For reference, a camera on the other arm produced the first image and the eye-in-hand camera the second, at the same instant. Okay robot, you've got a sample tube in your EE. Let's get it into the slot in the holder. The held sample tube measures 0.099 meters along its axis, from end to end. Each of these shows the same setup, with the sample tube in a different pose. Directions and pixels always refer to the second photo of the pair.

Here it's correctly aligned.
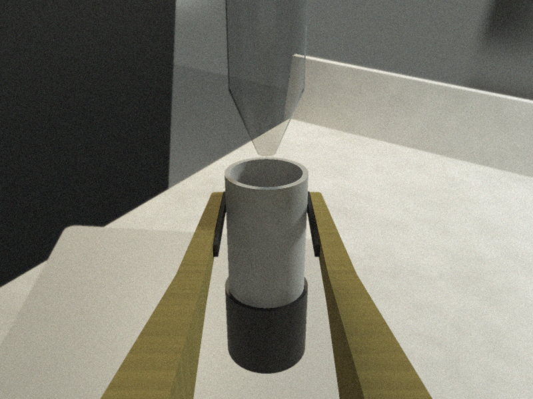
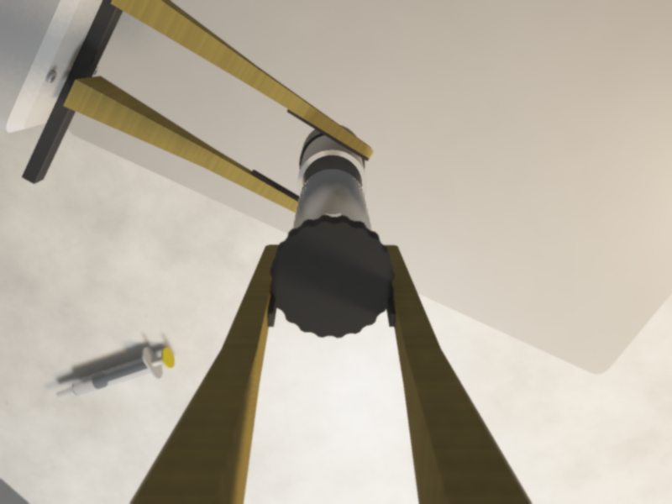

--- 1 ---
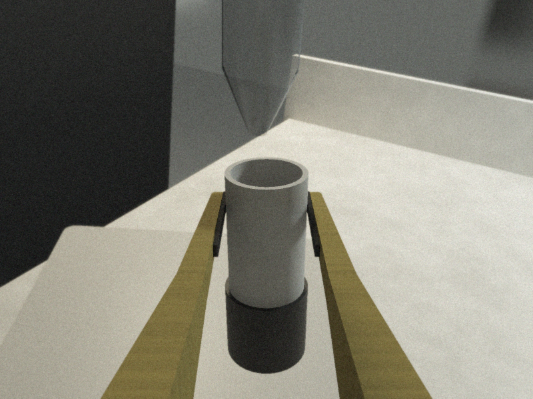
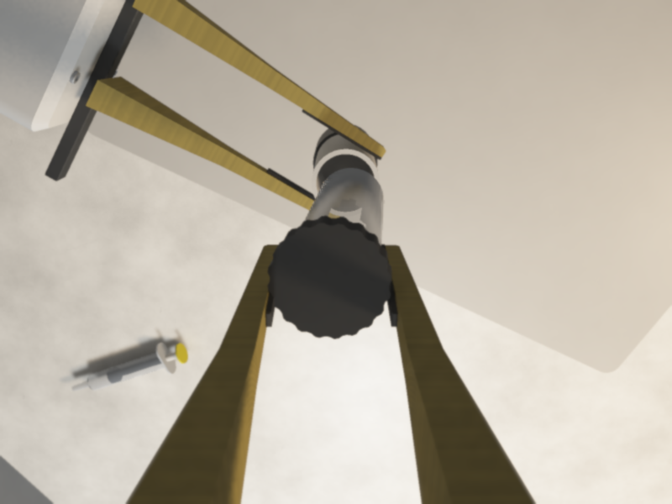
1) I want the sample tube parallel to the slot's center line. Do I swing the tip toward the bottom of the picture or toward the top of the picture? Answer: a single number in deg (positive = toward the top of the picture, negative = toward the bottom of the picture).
0
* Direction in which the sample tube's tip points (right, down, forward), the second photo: [0.09, -0.32, 0.94]

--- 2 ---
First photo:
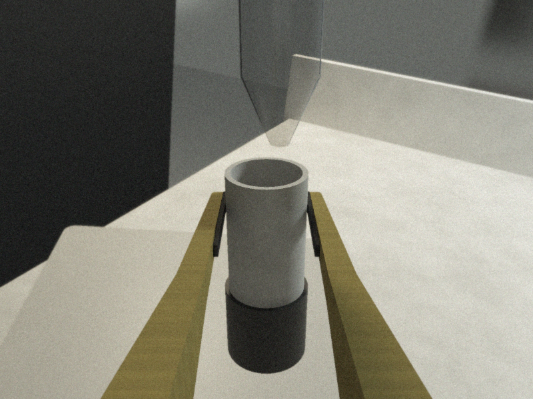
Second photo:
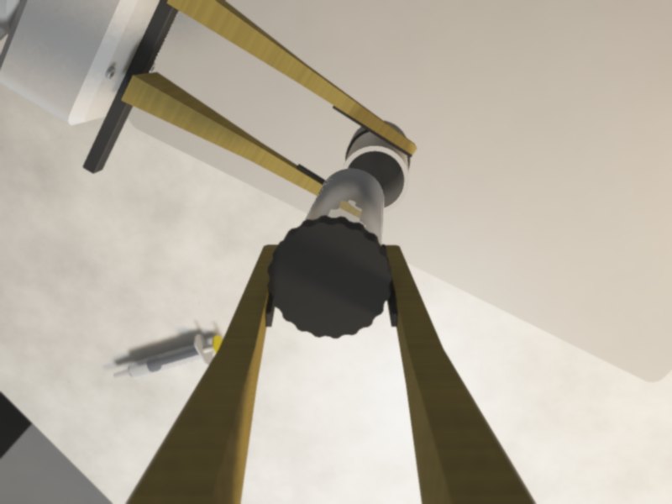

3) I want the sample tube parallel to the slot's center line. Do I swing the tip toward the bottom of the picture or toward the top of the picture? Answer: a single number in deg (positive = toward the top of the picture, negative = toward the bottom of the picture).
0
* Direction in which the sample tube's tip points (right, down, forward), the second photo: [0.09, -0.32, 0.94]
